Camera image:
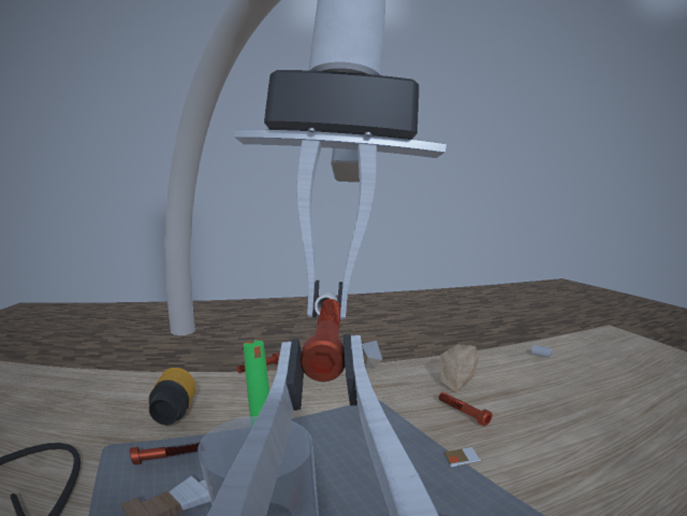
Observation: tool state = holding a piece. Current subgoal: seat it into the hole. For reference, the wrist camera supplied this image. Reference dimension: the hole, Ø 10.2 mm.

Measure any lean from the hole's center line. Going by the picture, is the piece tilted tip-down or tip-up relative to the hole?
tip-up
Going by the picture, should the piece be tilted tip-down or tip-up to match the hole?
tip-down
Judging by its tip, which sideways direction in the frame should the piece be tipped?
Left
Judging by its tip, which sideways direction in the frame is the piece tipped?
Right
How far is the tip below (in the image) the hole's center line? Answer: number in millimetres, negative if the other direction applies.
-1.1
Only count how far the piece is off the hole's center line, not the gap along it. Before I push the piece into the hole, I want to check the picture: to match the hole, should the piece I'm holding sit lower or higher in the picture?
lower
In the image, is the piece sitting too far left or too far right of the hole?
Right
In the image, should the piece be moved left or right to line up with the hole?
Left
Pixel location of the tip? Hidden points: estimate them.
(331, 307)
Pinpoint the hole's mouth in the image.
(326, 306)
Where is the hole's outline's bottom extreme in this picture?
(326, 315)
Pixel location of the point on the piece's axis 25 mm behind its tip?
(328, 324)
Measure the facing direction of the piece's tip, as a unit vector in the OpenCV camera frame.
[0.01, -0.16, 0.99]
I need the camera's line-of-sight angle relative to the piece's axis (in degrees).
17
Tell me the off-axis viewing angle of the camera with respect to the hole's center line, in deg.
5
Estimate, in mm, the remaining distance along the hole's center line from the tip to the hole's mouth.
Hard to tell from nearly end-on: probably 19 to 41 mm. A side view would help.
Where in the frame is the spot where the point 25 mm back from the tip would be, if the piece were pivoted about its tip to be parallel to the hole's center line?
(329, 312)
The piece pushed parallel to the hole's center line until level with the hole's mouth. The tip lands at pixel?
(331, 304)
